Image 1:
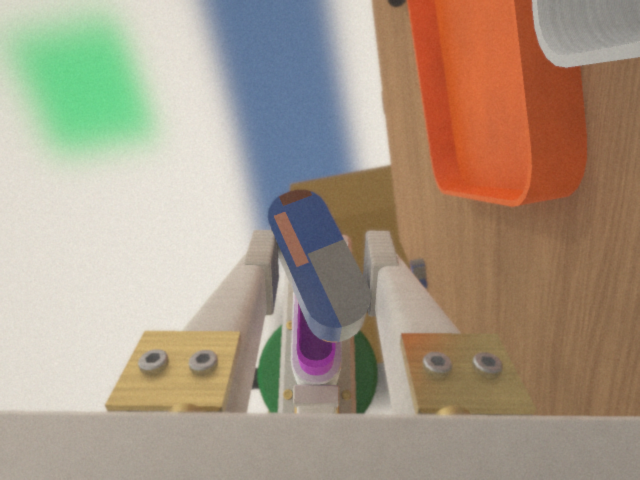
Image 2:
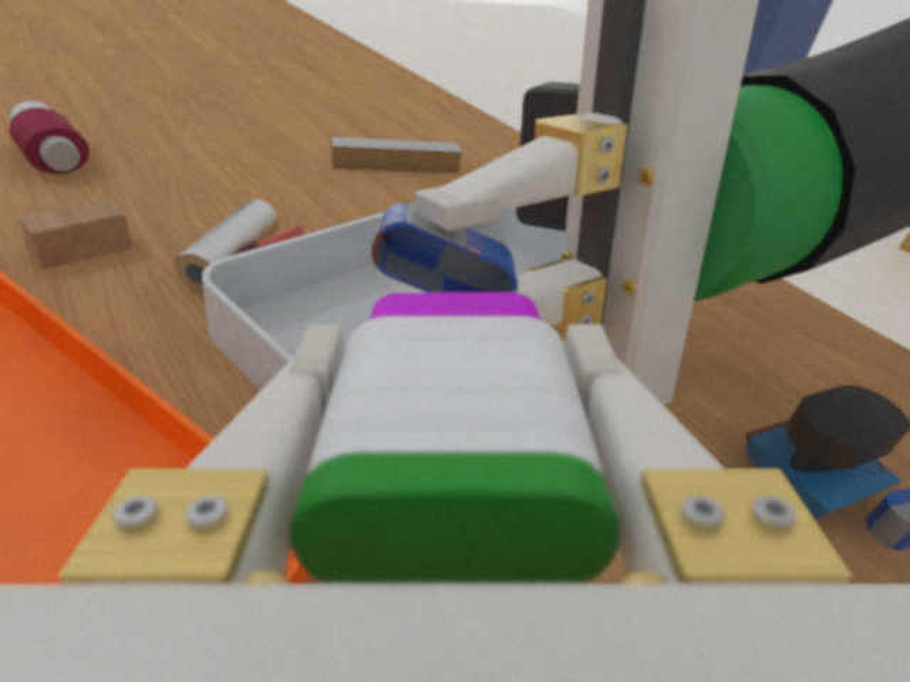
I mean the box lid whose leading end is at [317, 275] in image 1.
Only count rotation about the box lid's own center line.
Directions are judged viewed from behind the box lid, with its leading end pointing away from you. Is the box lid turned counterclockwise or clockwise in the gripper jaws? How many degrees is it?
24° counterclockwise
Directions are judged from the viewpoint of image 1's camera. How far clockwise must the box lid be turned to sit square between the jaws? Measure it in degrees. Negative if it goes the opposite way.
24
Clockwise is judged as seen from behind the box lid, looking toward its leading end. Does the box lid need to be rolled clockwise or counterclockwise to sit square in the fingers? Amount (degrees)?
24° clockwise
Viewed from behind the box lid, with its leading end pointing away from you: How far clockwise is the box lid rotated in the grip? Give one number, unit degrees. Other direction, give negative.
-24
